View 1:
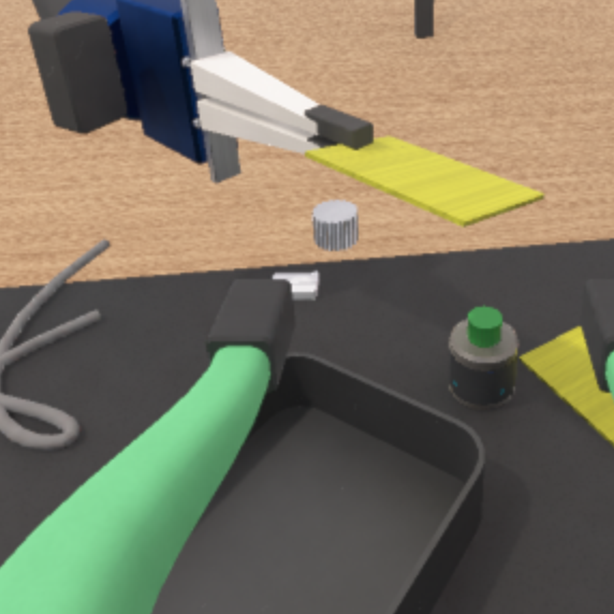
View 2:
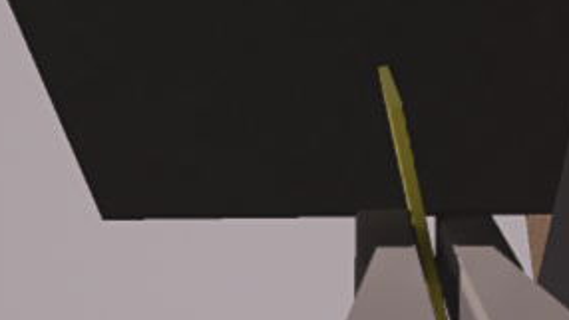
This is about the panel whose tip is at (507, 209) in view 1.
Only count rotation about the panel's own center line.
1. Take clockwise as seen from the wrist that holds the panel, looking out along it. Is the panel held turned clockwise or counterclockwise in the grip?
Counterclockwise

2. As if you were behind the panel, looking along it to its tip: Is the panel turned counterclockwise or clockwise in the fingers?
Counterclockwise

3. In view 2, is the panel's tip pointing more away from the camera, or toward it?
Away

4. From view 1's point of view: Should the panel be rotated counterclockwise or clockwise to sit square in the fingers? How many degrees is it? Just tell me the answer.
Counterclockwise, 12°

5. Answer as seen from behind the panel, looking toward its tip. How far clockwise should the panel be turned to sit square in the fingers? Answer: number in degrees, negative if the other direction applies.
+12
